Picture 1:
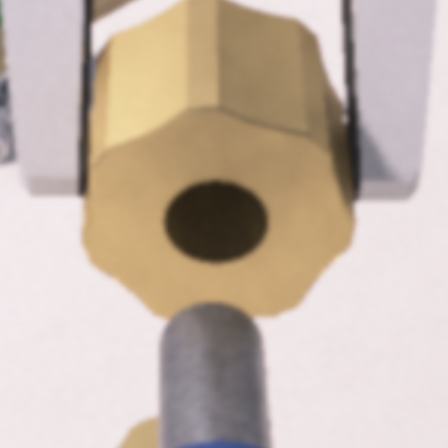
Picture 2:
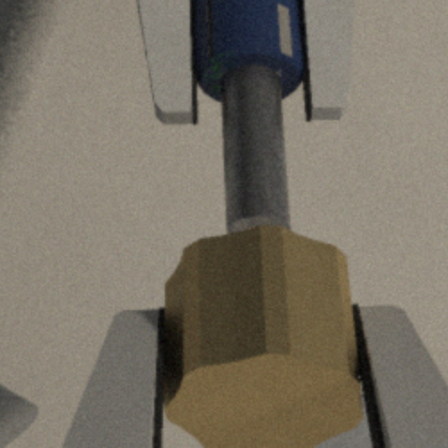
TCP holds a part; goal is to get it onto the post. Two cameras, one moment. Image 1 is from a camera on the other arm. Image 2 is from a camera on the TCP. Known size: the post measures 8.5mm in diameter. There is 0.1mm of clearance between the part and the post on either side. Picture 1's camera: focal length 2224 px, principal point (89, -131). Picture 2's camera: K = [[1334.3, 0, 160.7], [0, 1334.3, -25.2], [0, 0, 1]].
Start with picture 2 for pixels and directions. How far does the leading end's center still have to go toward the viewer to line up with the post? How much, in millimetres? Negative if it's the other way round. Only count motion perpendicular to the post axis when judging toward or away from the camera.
-6.1
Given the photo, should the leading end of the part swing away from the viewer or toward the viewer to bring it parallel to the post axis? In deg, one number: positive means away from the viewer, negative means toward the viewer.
-9.5
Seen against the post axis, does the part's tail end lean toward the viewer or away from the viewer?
toward
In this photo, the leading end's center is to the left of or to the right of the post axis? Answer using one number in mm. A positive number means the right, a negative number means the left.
-0.3
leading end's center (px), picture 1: (216, 222)
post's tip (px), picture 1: (211, 348)
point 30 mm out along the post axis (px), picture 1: (204, 172)
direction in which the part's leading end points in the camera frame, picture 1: [-0.04, 0.49, -0.87]
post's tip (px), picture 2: (258, 231)
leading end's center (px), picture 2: (259, 279)
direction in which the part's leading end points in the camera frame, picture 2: [0.01, -0.69, 0.73]
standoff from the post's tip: 9.5 mm
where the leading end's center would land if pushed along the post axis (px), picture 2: (255, 209)
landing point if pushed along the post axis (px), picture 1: (219, 281)
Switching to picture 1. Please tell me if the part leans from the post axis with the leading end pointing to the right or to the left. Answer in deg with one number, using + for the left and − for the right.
1.0
